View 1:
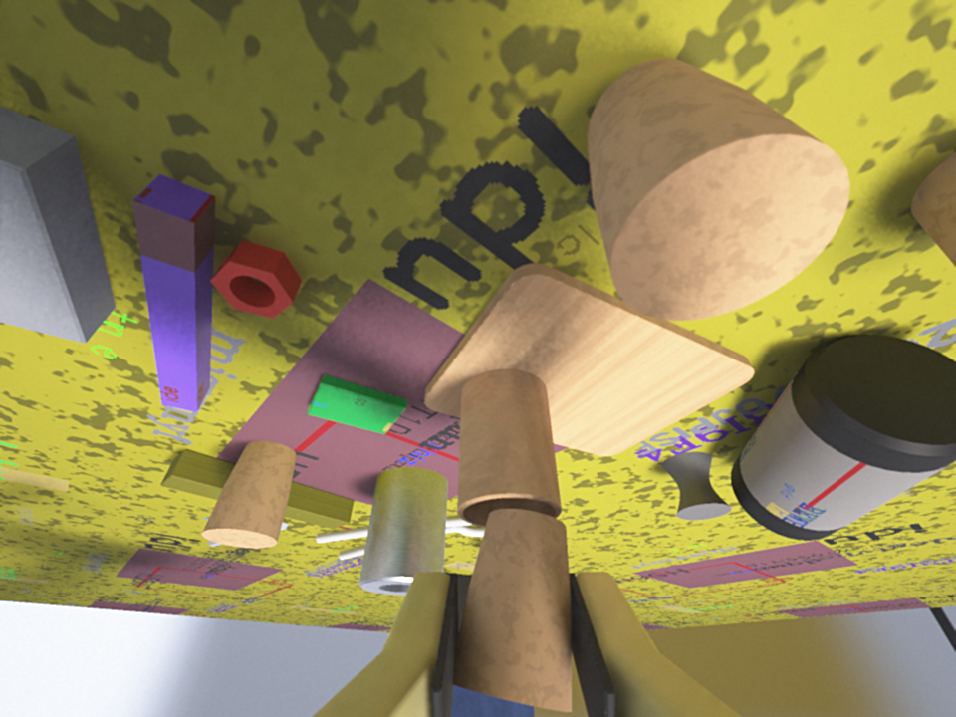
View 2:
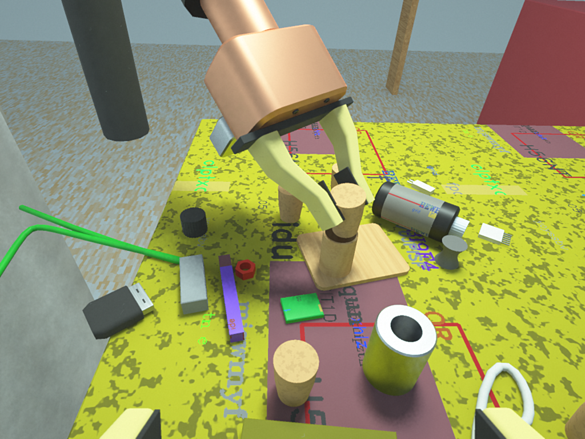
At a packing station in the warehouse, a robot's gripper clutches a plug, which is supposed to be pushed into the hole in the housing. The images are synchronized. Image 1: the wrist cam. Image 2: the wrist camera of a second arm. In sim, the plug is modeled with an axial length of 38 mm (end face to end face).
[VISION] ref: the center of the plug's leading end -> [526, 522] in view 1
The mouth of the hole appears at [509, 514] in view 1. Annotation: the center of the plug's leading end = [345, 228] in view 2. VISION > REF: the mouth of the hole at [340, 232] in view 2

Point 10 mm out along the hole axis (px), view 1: [510, 552]
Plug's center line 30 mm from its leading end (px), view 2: [347, 202]
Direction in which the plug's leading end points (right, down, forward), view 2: [0.07, 0.67, 0.74]
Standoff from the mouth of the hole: 2.1 mm
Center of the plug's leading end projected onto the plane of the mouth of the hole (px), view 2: [344, 230]
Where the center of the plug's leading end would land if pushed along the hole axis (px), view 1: [526, 514]

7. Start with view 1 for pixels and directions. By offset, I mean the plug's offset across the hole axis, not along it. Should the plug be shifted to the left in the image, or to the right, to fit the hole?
It should be shifted to the left.

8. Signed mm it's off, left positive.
-4.9 mm

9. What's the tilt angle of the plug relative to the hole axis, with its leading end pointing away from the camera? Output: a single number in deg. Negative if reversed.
-1

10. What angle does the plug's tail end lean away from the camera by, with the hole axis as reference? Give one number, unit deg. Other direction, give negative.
1

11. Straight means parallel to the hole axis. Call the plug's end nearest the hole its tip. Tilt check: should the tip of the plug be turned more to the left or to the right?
left

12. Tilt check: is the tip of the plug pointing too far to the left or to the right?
right
